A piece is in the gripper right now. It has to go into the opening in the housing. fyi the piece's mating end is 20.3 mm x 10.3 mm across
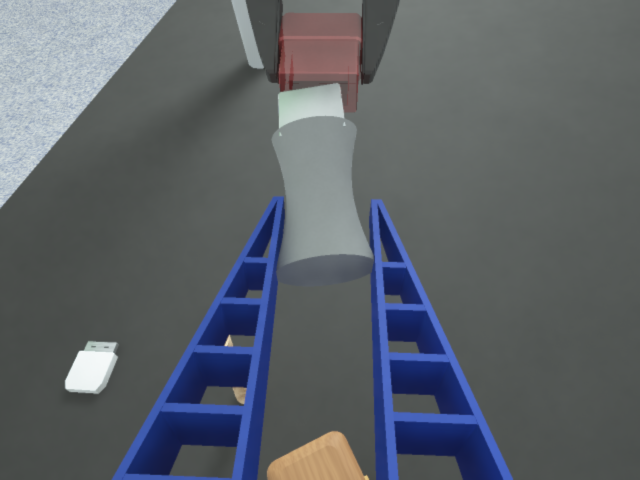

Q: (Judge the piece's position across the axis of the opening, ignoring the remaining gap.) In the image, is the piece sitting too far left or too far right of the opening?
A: Left
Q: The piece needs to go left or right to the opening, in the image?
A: Right
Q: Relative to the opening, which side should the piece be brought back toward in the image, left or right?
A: Right
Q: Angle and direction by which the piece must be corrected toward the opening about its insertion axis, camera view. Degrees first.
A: 7° clockwise
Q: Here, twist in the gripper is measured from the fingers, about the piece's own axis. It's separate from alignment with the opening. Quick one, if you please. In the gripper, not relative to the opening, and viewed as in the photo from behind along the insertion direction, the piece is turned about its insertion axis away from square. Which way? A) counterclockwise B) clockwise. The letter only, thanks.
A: A
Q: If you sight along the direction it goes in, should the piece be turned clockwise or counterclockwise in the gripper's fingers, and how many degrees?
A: Clockwise, 8 degrees
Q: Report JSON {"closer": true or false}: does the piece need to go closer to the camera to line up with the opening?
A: {"closer": false}
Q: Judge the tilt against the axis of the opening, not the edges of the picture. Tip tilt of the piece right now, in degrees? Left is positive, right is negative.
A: +6°
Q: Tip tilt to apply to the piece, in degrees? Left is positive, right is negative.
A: -6°
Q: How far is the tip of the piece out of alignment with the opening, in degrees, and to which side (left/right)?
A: 6 degrees, left
